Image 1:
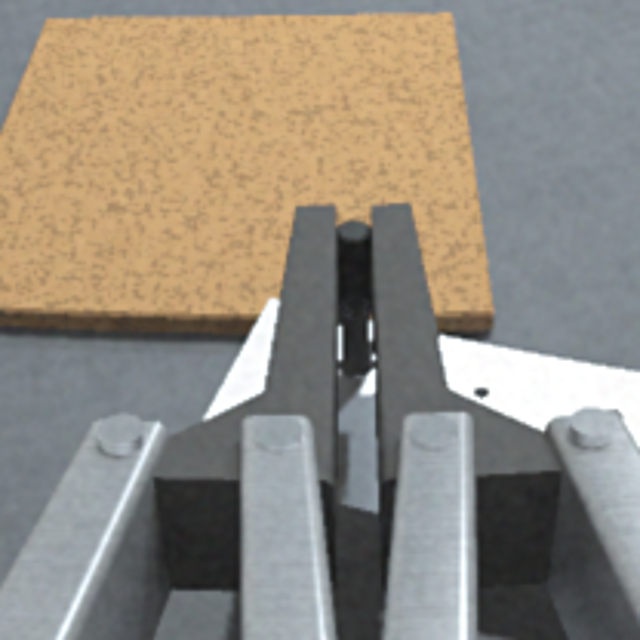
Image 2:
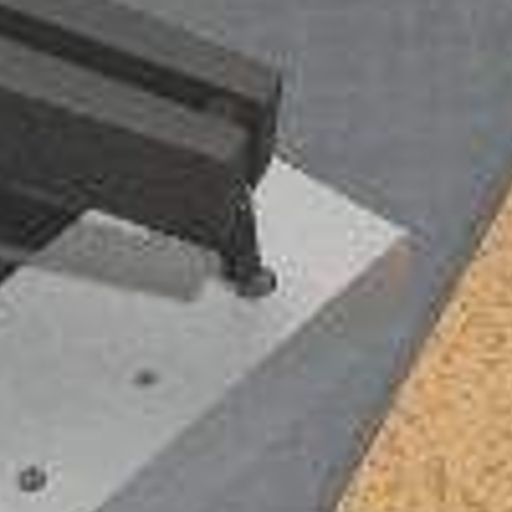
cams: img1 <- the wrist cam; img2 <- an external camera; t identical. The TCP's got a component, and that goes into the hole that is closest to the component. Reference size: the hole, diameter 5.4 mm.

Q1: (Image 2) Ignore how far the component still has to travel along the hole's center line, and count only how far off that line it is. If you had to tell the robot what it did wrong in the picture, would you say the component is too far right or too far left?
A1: I'd say it's too far left.
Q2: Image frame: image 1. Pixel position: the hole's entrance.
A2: (355, 364)
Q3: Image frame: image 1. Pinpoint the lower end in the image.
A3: (356, 365)
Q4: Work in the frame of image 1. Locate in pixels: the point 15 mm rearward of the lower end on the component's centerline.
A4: (354, 293)
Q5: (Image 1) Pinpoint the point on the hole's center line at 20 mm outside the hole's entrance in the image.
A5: (354, 268)
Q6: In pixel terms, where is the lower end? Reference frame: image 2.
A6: (242, 271)
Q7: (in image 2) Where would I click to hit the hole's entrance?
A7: (255, 282)
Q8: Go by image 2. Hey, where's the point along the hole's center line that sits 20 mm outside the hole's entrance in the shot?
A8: (237, 162)
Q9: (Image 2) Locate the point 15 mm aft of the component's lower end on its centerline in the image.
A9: (230, 181)
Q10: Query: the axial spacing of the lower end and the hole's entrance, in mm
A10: 1.5 mm
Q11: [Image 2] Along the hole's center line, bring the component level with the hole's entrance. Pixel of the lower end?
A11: (243, 280)
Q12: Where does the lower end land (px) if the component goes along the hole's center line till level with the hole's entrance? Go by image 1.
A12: (356, 372)
